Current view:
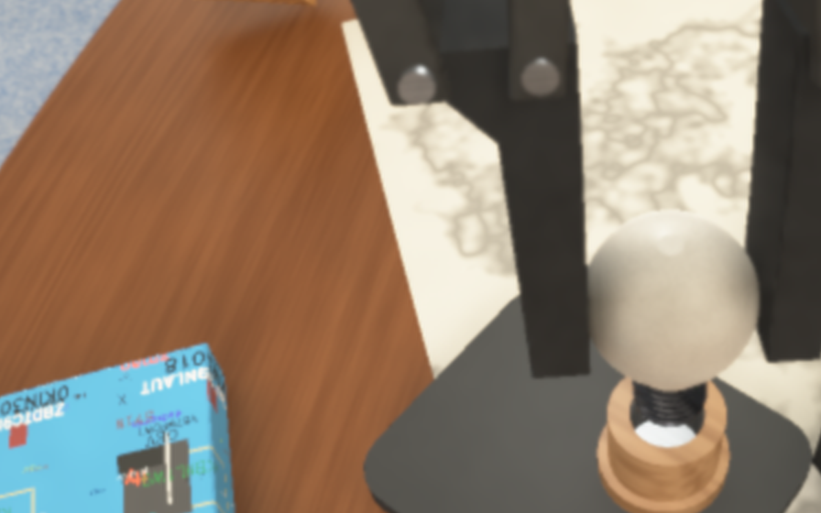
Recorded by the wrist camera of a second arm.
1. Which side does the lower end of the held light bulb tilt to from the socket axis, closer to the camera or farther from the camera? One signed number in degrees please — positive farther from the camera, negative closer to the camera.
3
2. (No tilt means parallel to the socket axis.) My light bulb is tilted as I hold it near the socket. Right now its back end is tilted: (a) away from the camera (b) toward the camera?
b
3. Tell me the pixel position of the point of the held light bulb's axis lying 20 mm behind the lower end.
[670, 337]
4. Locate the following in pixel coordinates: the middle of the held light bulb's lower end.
[669, 396]
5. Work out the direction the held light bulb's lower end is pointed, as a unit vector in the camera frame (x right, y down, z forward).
[0.11, 0.48, 0.87]
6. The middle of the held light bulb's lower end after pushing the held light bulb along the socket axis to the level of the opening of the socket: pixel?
[667, 417]
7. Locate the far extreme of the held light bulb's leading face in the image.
[672, 365]
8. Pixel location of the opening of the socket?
[667, 413]
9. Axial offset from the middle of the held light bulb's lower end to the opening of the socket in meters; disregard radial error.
0.0073 m
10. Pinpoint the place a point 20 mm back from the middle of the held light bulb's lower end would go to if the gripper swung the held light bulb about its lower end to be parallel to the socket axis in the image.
[675, 332]
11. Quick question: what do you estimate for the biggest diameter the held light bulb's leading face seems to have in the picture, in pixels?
72
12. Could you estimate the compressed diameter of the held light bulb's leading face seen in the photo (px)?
62
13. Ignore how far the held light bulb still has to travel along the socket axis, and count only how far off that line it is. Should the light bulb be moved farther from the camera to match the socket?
Yes
